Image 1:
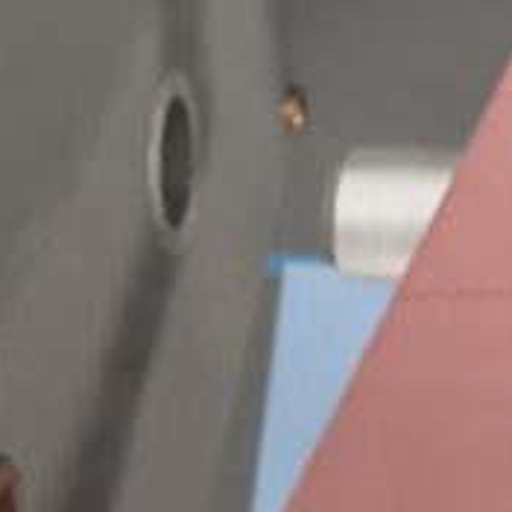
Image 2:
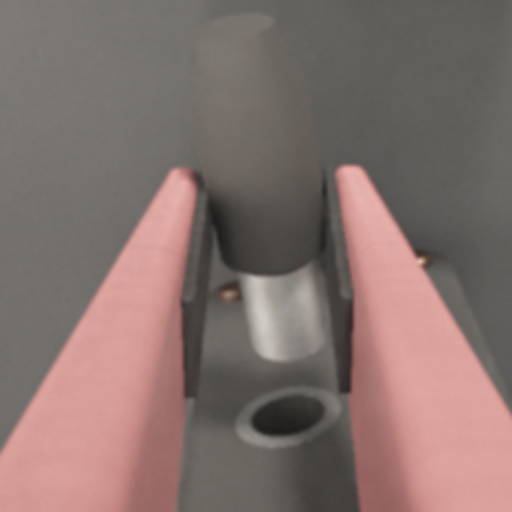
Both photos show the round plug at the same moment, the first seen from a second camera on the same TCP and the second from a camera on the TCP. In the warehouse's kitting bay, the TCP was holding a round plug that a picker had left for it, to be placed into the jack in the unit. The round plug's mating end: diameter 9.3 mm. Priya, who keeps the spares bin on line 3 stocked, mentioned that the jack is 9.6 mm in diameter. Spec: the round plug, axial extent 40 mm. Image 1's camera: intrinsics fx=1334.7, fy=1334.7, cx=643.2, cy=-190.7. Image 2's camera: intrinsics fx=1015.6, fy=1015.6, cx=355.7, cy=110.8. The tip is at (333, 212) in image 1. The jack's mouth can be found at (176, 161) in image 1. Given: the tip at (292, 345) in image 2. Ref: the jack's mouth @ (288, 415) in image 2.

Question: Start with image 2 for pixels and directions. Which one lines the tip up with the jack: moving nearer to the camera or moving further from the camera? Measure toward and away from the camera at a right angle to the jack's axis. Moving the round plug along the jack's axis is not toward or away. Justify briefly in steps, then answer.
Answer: Image 2: tip at (292, 345), jack at (288, 415)
Image 1: tip at (333, 212), jack at (176, 161)
Let g be the gap along the axis, d the offset away from image 2's camera, and s the offset to the right in image 2
s ≈ 2.1 mm
In image 2 it looks 7.8 mm out along the axis: 0.86 g + 0.51 d = 7.8
In image 1 it looks 4.4 mm across the axis (down is positive): -0.63 d + 0.78 s = 4.4
Solving: g = 11.7 mm, d = -4.4 mm
Answer: Further
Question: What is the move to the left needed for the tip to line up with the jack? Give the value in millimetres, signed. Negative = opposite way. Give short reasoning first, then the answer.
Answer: Tip at (292, 345), jack at (288, 415)
Gap along the axis ≈ 11.7 mm
Pushed straight in, it lands at (308, 430)
Its miss has a component of 17.3 px to the right
Scale that way ≈ 8.13 px/mm
Offset = 17.3 / 8.13 = 2.1 mm
Answer: +2.1
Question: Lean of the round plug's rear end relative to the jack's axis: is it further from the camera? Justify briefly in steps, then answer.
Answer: If it were straight, the round plug would be seen about 63° from end-on
It's seen about 54° from end-on
Its rear end leans 63 - 54 = 9° nearer to the camera, so its tip points further from the camera
Answer: No
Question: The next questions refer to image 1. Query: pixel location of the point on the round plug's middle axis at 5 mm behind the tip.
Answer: (402, 214)
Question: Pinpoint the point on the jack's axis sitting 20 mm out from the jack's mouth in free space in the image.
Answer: (449, 140)
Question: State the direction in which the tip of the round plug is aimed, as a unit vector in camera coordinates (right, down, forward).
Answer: [-1.00, -0.01, 0.05]
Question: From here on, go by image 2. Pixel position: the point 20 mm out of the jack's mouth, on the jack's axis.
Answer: (261, 270)
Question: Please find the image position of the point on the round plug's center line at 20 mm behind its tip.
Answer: (266, 198)
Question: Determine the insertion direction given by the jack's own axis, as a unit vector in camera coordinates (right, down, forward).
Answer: [0.15, 0.95, 0.26]
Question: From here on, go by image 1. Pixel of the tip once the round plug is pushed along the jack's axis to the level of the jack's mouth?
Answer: (168, 225)
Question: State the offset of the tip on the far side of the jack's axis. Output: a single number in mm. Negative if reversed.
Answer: -2.0
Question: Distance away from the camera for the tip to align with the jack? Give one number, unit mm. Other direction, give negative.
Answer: +2.0
